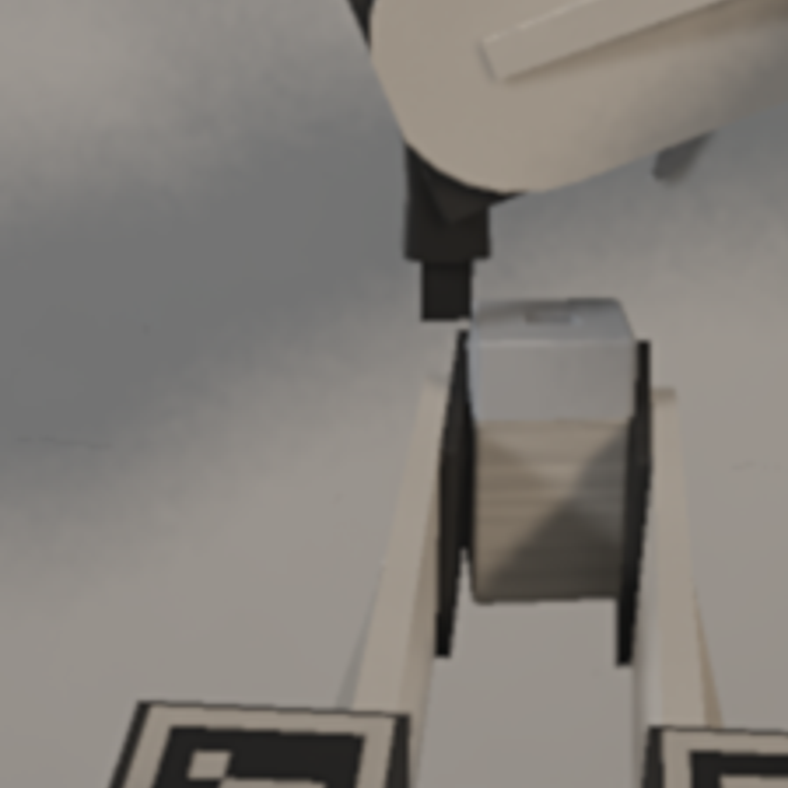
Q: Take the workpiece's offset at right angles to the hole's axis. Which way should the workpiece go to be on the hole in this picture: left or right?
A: right
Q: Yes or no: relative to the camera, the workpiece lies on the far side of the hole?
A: No
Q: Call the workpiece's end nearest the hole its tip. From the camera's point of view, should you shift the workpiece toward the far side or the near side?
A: The far side
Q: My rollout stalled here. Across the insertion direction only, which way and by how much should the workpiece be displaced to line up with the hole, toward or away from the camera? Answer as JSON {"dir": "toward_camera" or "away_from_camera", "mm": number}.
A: {"dir": "away_from_camera", "mm": 1.6}
